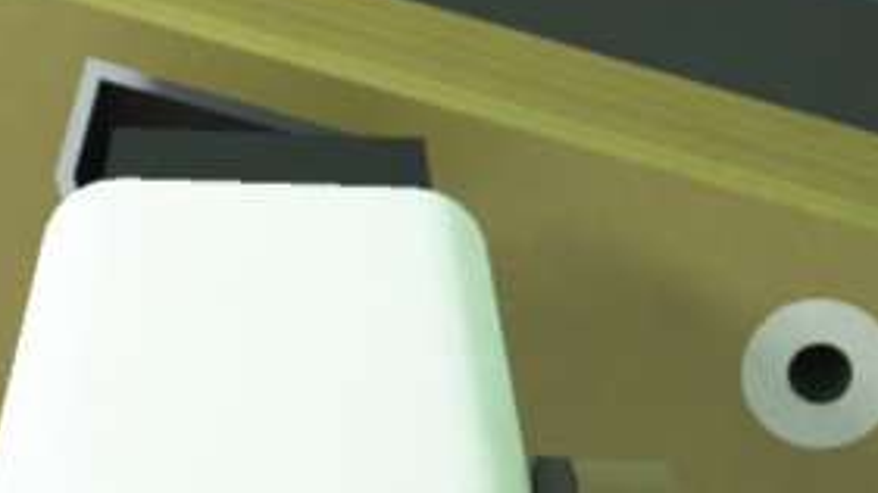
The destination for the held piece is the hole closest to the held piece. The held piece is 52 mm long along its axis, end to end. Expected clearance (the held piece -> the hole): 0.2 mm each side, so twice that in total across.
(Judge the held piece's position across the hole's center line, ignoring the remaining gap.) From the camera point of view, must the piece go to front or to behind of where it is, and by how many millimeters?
To behind, 2 mm
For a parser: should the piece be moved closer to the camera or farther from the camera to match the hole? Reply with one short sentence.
It should be moved farther from the camera.
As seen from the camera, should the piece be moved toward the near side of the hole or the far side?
far
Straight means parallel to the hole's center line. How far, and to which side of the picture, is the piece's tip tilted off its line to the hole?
5° to the left
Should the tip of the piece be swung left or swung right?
It should be swung right.
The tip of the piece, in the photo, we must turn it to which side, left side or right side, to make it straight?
right
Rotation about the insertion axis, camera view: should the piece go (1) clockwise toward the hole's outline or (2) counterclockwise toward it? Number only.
1
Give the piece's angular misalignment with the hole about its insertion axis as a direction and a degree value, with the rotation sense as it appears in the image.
anticlockwise 13 deg
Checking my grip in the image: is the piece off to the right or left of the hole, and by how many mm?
Right, 3 mm
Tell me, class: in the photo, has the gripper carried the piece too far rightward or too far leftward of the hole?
It has carried it too far rightward.
